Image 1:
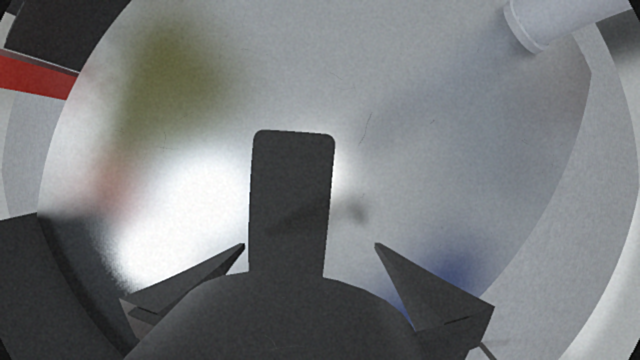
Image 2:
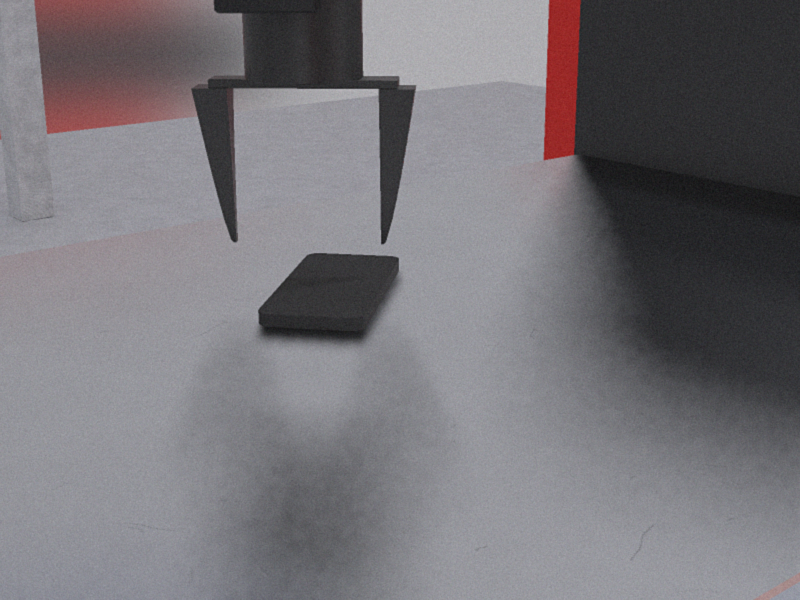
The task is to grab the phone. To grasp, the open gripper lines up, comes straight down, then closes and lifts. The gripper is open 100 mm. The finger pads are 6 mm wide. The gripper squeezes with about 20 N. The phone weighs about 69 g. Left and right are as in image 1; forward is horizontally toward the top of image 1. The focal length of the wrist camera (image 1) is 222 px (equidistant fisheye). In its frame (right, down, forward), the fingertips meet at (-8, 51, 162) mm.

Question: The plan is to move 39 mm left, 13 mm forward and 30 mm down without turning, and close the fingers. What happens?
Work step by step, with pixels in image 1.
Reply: Open fingertips: (215, 218) and (322, 220)
Their height above the table: 2 mm
Way in: a finger hits the phone at (322, 219).
Answer: A finger hits the phone on the way in.

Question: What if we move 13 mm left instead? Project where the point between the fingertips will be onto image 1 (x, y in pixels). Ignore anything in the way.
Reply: (292, 246)

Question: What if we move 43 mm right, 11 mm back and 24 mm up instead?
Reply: (370, 274)

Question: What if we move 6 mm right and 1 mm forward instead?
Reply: (316, 245)

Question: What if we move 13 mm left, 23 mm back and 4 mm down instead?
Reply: (293, 270)

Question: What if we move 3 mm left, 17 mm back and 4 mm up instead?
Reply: (305, 269)

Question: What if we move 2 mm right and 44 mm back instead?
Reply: (312, 295)
